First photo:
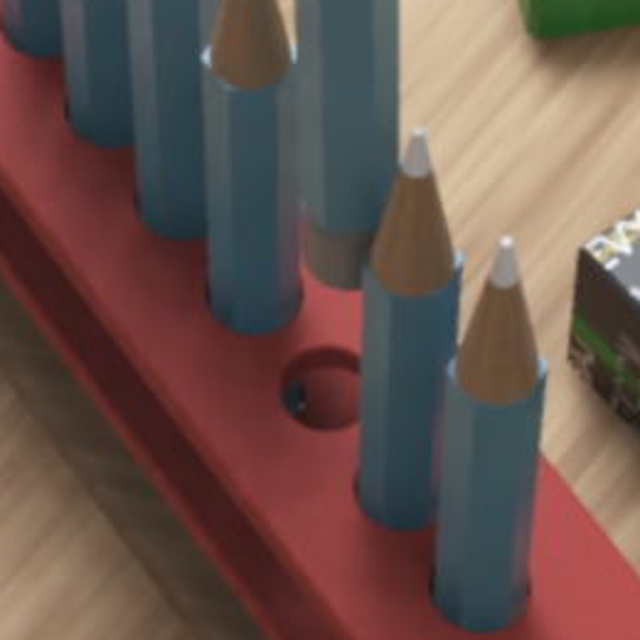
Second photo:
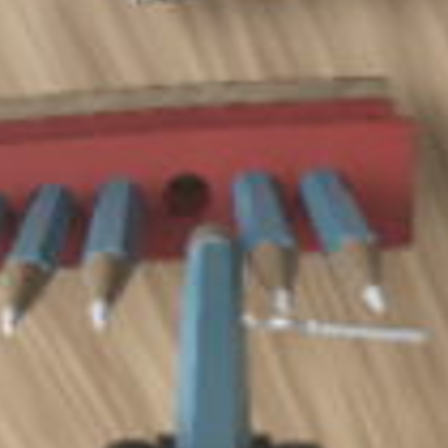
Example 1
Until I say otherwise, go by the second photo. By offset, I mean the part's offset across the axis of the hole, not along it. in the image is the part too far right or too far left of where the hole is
too far right
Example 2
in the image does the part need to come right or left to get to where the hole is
left
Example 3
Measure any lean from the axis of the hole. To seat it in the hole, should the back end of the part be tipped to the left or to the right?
right
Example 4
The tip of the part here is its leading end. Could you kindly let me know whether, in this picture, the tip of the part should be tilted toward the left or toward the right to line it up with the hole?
The tip should be tilted toward the left.
